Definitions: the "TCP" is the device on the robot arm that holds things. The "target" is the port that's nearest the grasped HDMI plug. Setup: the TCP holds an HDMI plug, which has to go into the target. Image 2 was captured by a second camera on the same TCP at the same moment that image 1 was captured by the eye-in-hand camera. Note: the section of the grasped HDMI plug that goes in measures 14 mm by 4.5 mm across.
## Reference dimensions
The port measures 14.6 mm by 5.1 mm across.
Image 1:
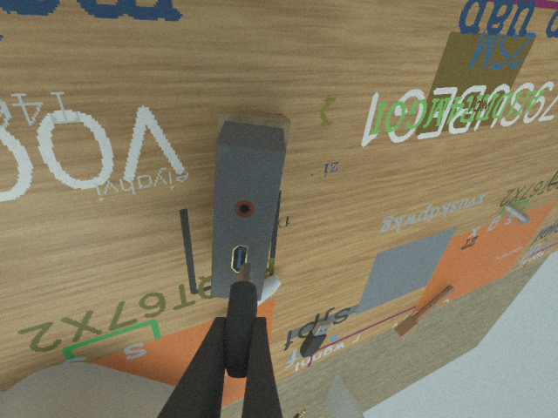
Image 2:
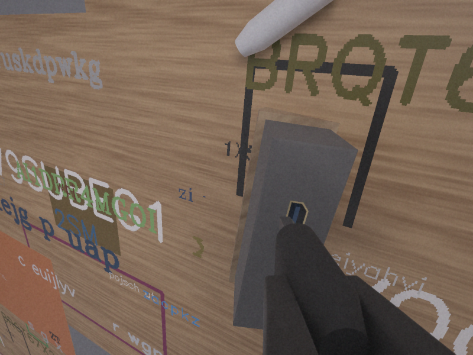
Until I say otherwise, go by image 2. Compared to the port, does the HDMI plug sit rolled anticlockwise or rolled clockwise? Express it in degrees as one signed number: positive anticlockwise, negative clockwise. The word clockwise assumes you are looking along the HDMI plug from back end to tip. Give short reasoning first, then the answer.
Across its tip, its midline runs from (278, 240) to (294, 239)
Matched to the port, that would run from (278, 238) to (294, 241)
So it's rolled about 8° anticlockwise
Answer: 8

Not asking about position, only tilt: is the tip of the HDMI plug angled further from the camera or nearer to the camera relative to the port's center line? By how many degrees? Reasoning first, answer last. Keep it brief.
If it were straight, the HDMI plug would be seen about 39° from end-on
It's seen about 29° from end-on
Its back end leans 39 - 29 = 10° nearer to the camera, so its tip points further from the camera
Answer: 10° further

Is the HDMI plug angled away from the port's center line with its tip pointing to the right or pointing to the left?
Left

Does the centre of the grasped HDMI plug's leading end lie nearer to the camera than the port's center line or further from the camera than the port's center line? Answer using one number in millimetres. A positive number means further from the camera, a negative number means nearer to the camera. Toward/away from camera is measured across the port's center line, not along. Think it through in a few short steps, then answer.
Image 2: tip at (286, 240), port at (294, 224)
Image 1: tip at (246, 272), port at (239, 259)
Let g be the gap along the axis, d the offset away from image 2's camera, and s the offset to the right in image 2
s ≈ -3.4 mm
In image 2 it looks 3.6 mm out along the axis: 0.59 g + 0.81 d + 0.03 s = 3.6
In image 1 it looks 5.0 mm out along the axis: 0.68 g - 0.65 d + 0.33 s = 5.0
Solving: g = 7.9 mm, d = -1.2 mm
Answer: -1.2

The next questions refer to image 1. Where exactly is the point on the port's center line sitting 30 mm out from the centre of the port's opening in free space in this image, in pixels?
(231, 320)

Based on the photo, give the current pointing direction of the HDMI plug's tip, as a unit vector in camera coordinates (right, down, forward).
[0.01, -0.71, 0.71]

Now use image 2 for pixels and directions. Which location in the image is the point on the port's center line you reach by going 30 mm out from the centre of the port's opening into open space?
(322, 313)

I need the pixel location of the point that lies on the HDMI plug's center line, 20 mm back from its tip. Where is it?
(307, 287)

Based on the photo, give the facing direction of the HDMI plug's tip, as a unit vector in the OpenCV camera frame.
[-0.01, -0.22, 0.97]

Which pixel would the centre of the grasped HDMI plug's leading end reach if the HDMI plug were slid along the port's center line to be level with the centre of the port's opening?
(282, 223)

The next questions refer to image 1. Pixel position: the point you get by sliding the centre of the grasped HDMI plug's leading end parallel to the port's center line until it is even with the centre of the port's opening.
(247, 259)
